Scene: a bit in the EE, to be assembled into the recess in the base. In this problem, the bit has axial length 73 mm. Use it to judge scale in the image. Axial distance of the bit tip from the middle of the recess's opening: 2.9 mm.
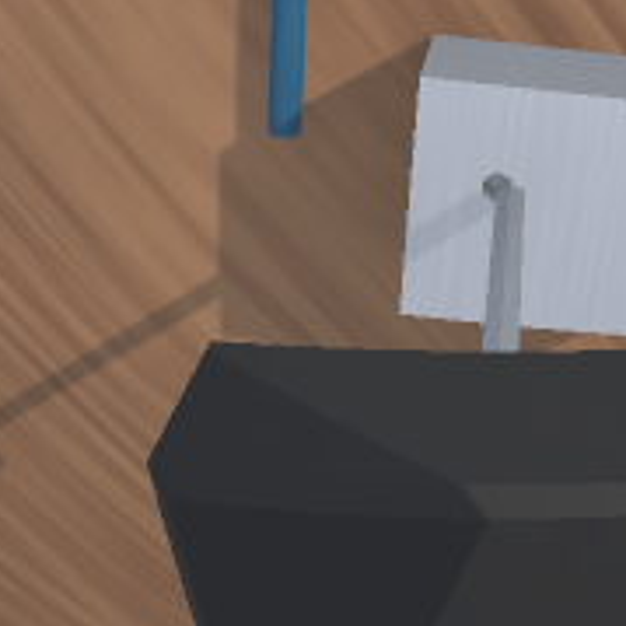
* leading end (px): (510, 195)
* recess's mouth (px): (497, 187)
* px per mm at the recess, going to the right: 6.3
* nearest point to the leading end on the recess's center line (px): (497, 194)
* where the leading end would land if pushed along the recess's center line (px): (510, 188)
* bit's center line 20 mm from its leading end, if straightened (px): (511, 254)

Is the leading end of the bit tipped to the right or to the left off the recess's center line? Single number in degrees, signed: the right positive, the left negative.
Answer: 2

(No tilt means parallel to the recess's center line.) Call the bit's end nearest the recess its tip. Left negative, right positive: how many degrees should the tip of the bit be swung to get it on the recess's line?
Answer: -2°

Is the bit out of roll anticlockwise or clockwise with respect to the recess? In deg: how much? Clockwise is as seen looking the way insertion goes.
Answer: Hard to tell from this view: probably between 6° clockwise and 22° anticlockwise. I'd look again from closer, or from another side.

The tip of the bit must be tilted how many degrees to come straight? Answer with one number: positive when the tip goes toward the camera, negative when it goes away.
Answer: -10°

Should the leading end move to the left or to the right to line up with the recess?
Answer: left

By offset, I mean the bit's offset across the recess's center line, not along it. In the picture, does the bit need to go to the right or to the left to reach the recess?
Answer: It needs to go to the left.
